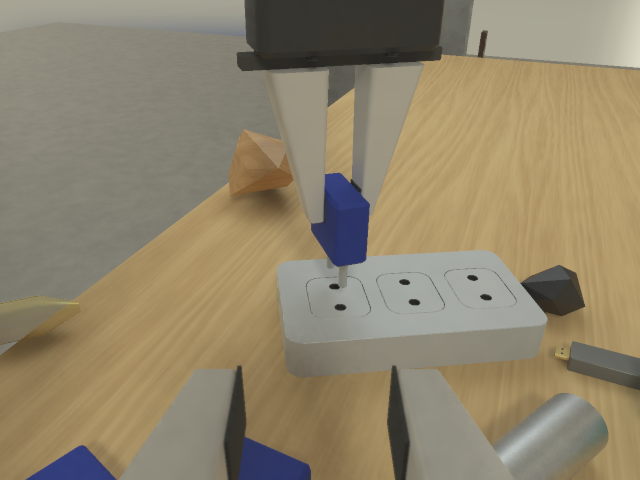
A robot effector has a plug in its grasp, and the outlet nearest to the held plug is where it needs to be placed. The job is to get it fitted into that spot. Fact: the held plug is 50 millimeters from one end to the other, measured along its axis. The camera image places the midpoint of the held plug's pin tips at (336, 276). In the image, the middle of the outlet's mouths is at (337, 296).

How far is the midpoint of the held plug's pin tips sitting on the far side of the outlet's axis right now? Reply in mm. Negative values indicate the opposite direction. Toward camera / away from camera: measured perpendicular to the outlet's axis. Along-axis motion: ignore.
4.6
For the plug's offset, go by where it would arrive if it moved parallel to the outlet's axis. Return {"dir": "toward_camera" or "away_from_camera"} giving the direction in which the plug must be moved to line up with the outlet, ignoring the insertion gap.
{"dir": "toward_camera"}
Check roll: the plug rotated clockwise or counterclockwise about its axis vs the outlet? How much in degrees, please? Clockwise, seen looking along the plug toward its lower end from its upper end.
Counterclockwise, 10°
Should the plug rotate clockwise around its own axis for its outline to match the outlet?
Yes
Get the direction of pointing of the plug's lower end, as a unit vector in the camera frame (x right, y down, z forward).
[-0.01, 0.87, 0.50]
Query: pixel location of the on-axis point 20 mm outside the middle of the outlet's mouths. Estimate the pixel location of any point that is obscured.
(338, 263)
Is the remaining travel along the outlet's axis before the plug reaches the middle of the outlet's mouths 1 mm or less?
No
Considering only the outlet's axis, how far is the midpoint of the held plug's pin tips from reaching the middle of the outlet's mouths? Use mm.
9.6 mm
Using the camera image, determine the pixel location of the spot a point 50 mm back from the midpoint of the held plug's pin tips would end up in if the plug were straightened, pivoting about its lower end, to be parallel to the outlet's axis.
(339, 187)
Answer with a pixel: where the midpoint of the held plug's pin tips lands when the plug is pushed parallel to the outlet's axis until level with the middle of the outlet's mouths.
(335, 291)
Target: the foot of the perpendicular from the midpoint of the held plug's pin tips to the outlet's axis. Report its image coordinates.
(337, 281)
